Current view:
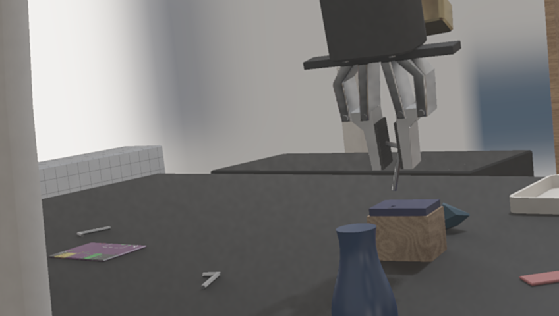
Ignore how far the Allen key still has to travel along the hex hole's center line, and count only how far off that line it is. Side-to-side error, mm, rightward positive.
1.7 mm
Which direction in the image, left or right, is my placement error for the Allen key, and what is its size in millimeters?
Right, 1.7 mm
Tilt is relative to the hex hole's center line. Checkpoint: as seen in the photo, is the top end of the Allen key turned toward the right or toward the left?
right
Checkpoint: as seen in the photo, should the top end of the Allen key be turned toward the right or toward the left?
left
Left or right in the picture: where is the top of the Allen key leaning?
Right
